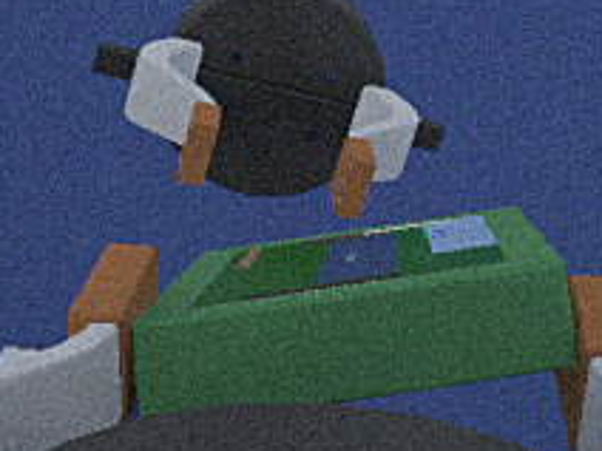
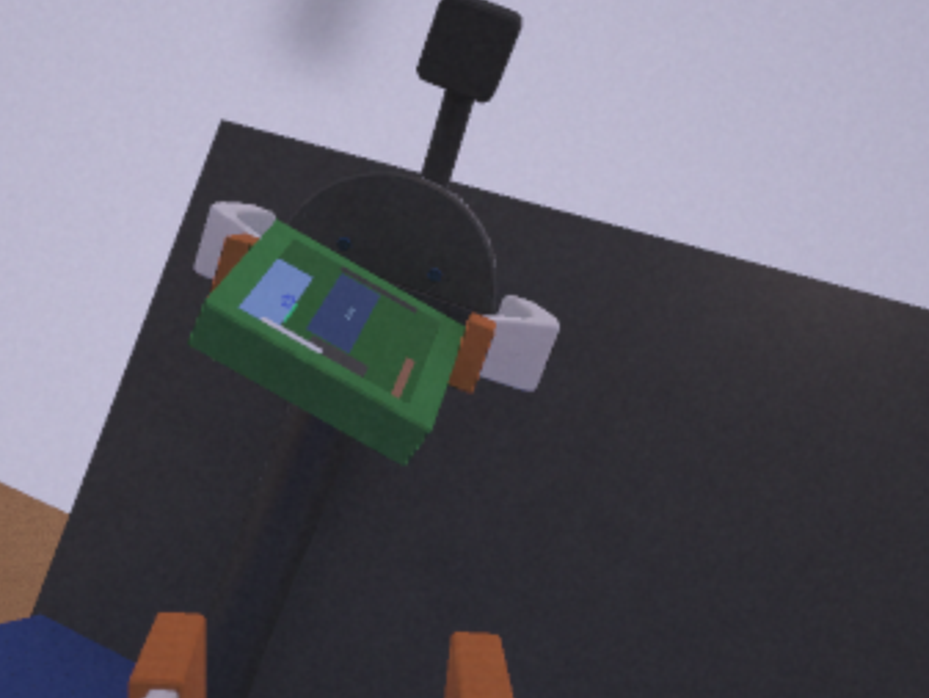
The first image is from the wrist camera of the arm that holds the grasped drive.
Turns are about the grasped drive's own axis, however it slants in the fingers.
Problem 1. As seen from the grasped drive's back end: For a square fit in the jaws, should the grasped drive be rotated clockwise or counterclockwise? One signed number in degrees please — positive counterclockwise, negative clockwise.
-12

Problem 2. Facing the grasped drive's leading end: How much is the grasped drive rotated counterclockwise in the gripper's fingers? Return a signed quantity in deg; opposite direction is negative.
-12

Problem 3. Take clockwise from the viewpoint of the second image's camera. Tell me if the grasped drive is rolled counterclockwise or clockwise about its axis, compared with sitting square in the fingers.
clockwise

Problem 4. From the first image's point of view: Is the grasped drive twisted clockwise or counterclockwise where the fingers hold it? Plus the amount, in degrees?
counterclockwise, 12 degrees
